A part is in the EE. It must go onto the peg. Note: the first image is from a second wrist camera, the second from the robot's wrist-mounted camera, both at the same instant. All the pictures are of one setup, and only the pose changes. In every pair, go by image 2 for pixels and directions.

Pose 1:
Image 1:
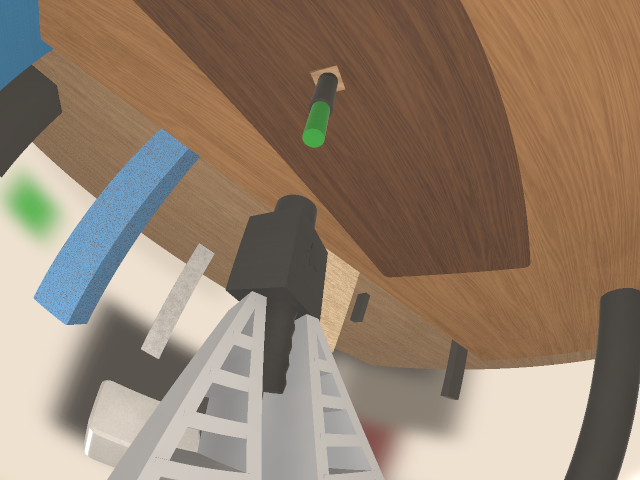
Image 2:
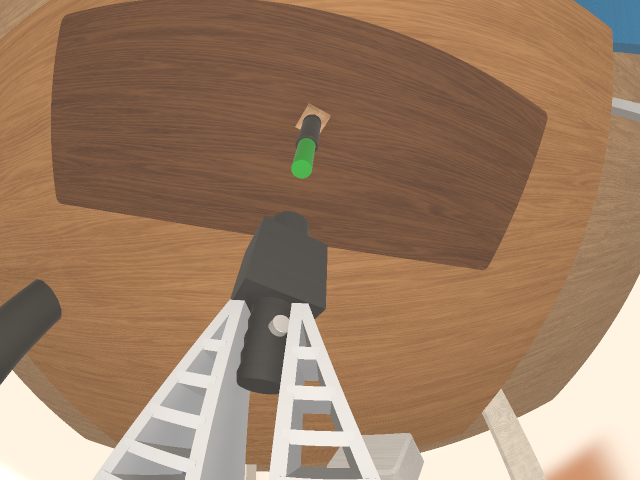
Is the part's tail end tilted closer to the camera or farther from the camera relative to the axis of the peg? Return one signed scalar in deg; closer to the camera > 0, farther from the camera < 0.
0.0
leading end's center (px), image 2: (289, 226)
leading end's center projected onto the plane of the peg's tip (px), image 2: (301, 169)
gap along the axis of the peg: 49.2 mm

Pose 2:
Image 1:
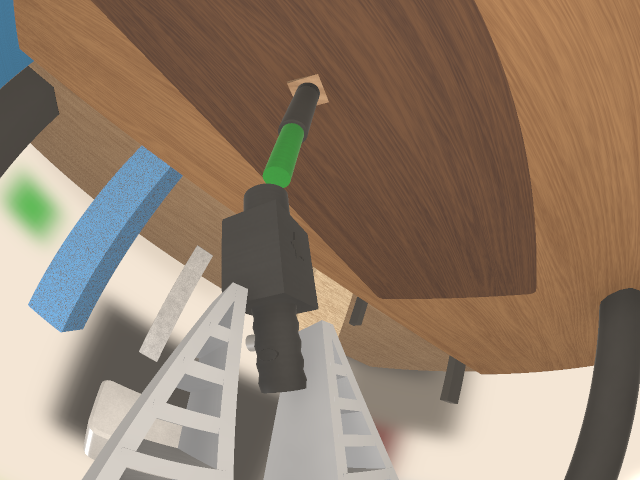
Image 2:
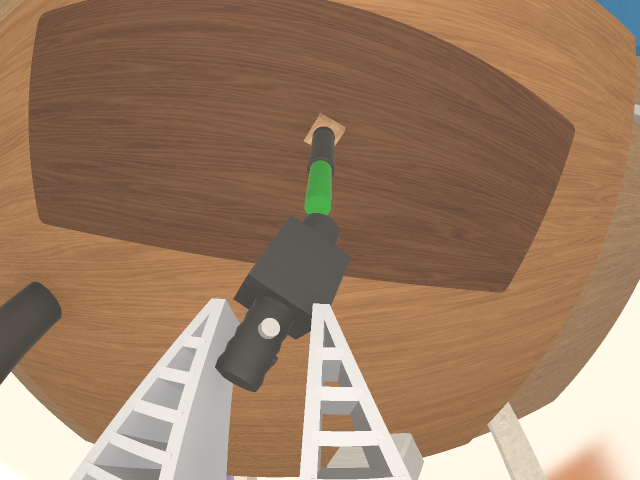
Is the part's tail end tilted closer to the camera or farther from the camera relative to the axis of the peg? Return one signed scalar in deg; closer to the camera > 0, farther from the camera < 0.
-2.2
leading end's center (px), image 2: (321, 229)
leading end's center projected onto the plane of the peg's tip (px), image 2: (322, 209)
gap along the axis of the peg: 13.0 mm

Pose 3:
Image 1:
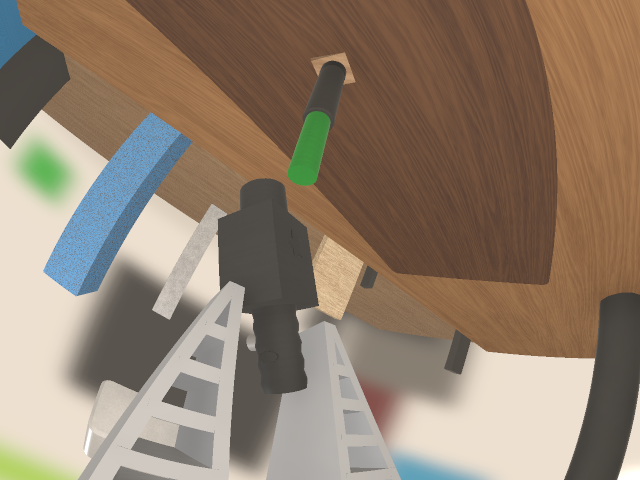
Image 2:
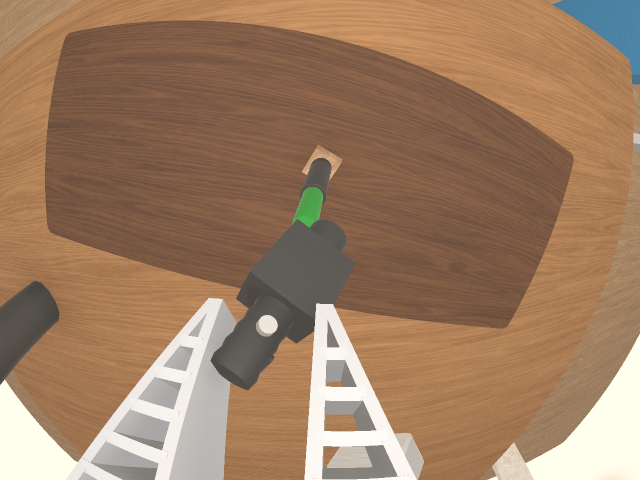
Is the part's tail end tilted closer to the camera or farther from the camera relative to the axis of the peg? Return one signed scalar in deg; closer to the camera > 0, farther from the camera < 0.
-9.2
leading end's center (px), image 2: (328, 236)
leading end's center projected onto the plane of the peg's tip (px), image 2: (329, 221)
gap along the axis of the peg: 12.0 mm

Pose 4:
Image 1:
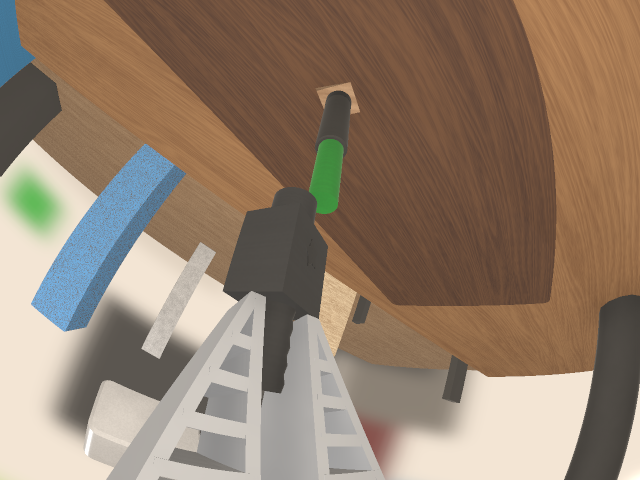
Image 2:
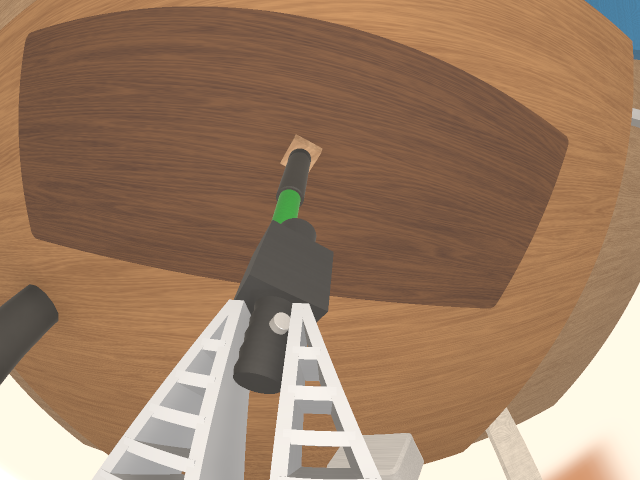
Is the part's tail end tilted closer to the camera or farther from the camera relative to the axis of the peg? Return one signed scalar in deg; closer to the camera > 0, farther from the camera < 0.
3.2
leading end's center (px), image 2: (297, 234)
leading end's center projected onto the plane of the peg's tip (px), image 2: (297, 232)
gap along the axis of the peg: 1.0 mm

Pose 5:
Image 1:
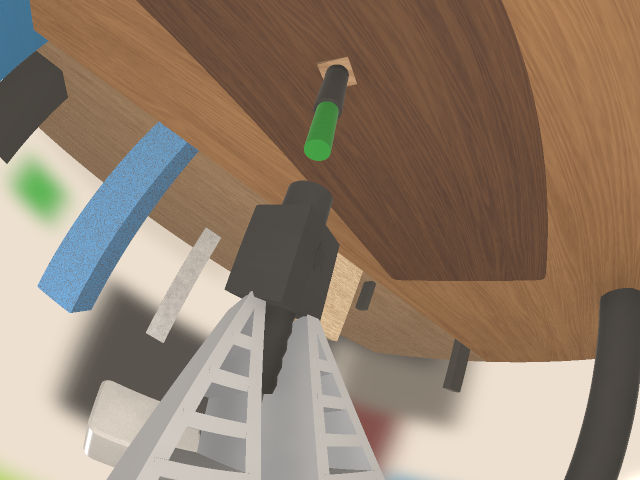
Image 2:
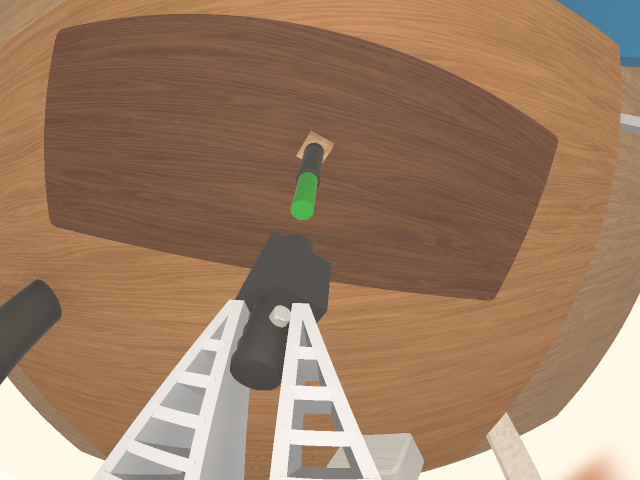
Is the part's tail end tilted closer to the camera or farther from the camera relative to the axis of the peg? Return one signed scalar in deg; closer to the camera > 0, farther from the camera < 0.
11.4
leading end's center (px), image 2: (295, 250)
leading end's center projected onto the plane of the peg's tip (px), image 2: (302, 215)
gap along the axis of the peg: 26.8 mm
